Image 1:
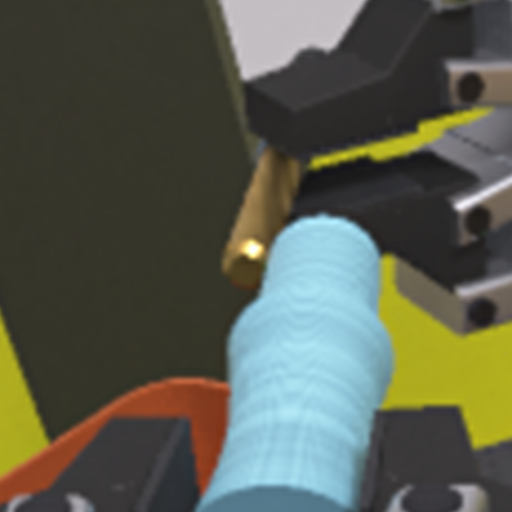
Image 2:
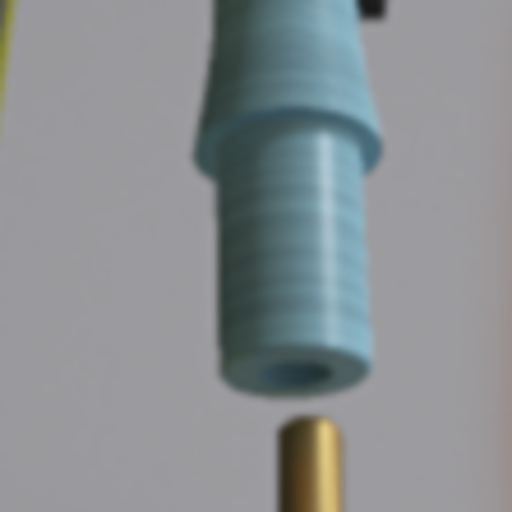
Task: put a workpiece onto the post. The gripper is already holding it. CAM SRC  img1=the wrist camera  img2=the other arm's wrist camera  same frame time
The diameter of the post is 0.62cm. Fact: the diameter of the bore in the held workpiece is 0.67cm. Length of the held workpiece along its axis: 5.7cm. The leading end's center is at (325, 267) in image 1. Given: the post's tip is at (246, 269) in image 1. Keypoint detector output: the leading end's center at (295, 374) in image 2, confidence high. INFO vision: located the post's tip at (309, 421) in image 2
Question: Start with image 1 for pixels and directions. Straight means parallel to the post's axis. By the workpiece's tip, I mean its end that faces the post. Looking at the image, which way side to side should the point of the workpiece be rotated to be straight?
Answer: Right
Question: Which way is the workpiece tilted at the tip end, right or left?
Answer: Left
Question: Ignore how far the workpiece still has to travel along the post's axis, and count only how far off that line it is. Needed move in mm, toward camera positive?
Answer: -3.6 mm
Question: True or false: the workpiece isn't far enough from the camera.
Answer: True
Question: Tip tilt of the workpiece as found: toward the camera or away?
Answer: As found, the tip is tilted 2° toward the camera.
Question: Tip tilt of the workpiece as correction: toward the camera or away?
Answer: As correction, the tip should be tilted 2° away from the camera.
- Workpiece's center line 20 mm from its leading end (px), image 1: (312, 351)
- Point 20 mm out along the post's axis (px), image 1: (221, 345)
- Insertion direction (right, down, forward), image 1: [-0.06, -0.32, 0.95]
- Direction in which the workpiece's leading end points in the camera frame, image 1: [-0.07, -0.36, 0.93]
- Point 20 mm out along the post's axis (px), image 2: (310, 227)
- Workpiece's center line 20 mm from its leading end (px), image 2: (288, 170)
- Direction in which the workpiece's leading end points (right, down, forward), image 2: [0.10, 0.95, -0.31]
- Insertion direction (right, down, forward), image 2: [0.05, 0.94, -0.32]
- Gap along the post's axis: 1.1 mm
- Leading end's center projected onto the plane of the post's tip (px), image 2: (295, 386)
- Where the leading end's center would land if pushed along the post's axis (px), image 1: (325, 263)
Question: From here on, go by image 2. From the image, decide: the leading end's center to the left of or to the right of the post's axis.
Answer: Left
